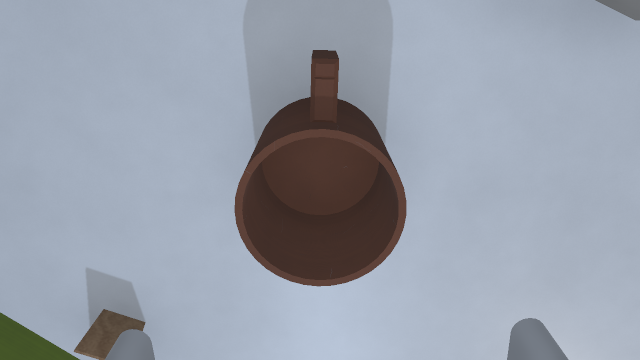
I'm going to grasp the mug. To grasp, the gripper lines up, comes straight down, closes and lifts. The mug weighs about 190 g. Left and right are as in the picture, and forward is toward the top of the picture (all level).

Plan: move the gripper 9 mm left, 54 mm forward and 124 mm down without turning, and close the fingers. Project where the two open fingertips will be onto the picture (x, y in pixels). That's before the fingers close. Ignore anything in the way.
(214, 66) and (399, 60)

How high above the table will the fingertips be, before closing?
54 mm

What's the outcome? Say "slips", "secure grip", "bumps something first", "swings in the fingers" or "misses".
secure grip

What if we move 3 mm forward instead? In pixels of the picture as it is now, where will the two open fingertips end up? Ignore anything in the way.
(154, 347) and (508, 337)

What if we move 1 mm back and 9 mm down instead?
(168, 334) and (493, 325)

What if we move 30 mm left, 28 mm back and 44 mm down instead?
(121, 330) and (360, 324)

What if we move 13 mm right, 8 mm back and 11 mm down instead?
(219, 352) and (534, 343)

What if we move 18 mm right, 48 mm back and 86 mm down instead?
(273, 306) and (459, 301)

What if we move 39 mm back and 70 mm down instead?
(224, 310) and (428, 304)

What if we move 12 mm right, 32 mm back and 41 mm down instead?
(242, 346) and (484, 340)
